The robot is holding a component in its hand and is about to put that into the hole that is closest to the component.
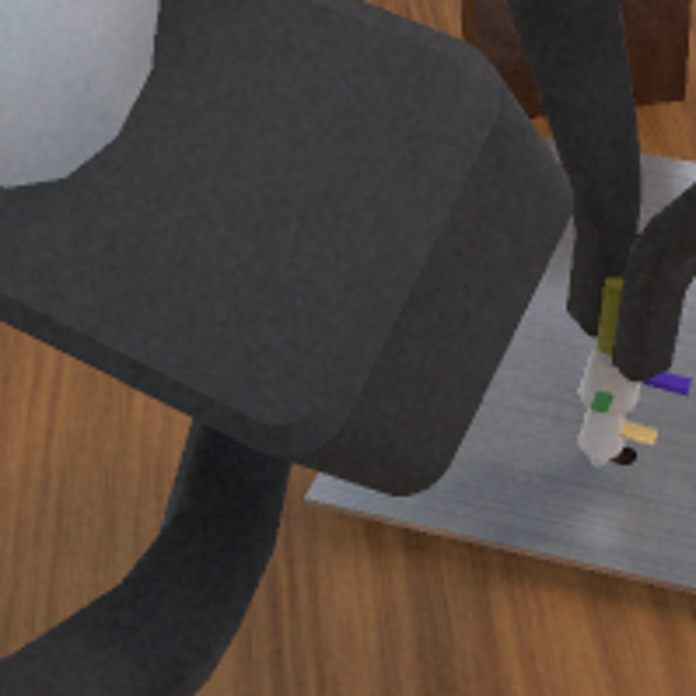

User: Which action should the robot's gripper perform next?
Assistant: Tilt the component's top 5 degrees to the left and 5 degrees further from the camera, pivoting on its leading end. Move the component 0.0041 m to the right and 0.0023 m further from the camera. Then guide it straight in.
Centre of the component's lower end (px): (598, 464)
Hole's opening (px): (623, 455)
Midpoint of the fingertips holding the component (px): (617, 343)
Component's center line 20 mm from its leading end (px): (610, 384)
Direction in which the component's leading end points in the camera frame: [-0.07, 0.70, 0.71]

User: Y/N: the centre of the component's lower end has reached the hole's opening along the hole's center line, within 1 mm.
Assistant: Yes
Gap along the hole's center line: 0.0002 m
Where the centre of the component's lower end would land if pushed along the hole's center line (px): (598, 465)
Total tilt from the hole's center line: 7 degrees
